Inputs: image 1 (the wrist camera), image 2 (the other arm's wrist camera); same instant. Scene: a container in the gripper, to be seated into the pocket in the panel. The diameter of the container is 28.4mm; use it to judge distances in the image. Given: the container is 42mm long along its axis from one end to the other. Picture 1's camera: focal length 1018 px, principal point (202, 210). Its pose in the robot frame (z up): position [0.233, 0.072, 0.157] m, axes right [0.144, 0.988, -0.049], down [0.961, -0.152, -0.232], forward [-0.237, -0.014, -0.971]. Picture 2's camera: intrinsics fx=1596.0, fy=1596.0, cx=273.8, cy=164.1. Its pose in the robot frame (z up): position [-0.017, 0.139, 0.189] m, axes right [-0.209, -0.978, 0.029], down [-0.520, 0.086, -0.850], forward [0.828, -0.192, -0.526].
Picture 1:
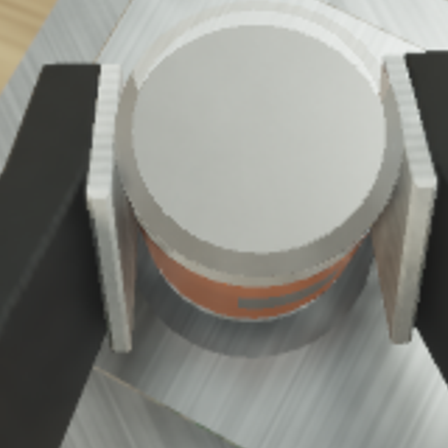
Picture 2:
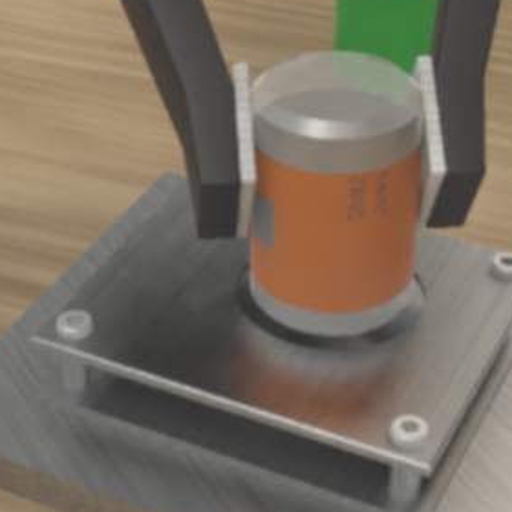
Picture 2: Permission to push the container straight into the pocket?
Yes. It's lined up and straight, so guide it straight in.
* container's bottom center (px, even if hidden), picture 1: (249, 219)
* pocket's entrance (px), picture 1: (250, 233)
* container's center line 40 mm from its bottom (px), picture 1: (257, 133)
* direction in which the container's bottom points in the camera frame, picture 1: [0.03, 0.22, 0.98]
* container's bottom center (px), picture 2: (331, 294)
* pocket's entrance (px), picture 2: (330, 290)
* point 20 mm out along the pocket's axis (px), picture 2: (335, 195)
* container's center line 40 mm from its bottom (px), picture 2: (336, 94)
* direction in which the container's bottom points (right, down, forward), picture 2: [0.00, 0.86, 0.52]
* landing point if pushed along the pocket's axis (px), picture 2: (331, 296)
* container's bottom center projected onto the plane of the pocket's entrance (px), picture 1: (249, 220)

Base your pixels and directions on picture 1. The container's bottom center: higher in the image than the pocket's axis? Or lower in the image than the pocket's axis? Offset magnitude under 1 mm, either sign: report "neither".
higher

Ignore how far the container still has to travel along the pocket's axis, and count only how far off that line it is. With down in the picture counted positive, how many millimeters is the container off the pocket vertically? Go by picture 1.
-1.8 mm
